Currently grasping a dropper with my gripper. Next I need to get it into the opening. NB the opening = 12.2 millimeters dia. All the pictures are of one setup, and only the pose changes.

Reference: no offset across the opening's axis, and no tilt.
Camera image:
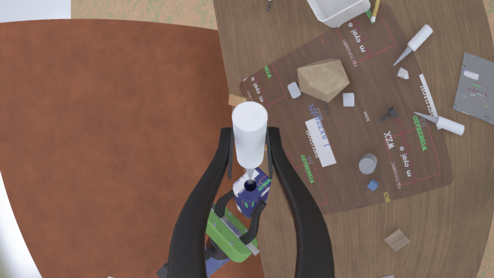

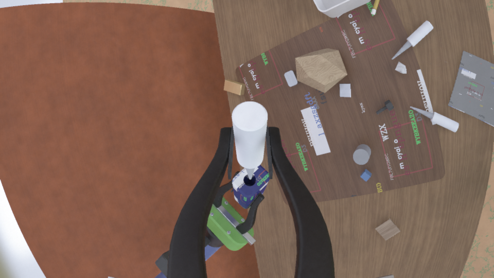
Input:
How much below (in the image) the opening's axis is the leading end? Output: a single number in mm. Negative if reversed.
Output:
+4.1

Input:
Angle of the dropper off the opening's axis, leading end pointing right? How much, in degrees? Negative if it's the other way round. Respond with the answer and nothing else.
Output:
+2
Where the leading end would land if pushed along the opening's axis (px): (249, 184)

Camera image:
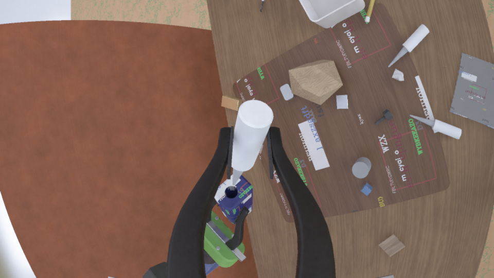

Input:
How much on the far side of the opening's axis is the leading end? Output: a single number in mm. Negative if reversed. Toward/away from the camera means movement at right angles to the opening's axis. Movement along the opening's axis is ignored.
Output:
+1.0

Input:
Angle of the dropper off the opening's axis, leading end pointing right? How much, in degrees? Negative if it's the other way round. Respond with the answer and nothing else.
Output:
-11
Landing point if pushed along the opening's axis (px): (235, 190)

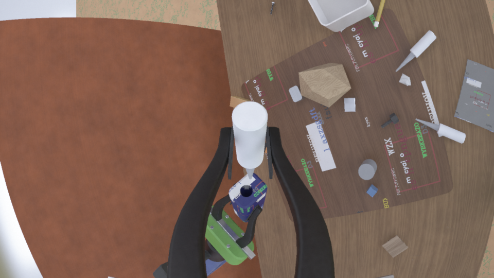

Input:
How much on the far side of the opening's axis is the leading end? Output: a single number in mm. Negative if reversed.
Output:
+4.6

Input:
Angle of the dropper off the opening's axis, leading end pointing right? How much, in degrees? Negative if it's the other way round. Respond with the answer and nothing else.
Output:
0
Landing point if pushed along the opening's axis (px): (250, 186)

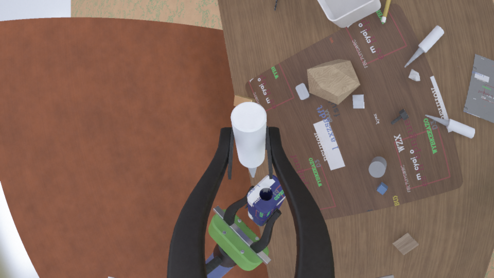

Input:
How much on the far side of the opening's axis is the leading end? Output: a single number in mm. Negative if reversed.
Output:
+11.8

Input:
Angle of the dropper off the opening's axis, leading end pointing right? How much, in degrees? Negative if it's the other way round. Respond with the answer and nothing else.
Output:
+2
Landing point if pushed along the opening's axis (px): (253, 180)

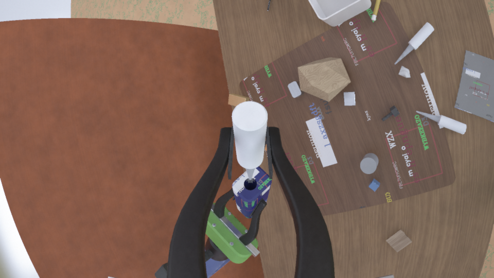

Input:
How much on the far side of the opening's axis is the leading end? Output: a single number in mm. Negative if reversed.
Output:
0.0

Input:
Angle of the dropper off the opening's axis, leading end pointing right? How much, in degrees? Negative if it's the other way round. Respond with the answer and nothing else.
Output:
0
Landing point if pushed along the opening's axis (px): (250, 184)

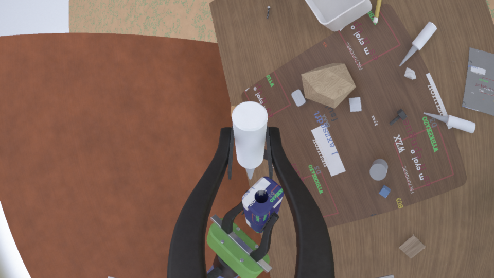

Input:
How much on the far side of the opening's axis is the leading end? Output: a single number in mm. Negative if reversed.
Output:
+15.7

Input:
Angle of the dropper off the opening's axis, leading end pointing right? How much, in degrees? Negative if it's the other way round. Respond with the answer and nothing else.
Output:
-1
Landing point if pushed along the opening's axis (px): (250, 180)
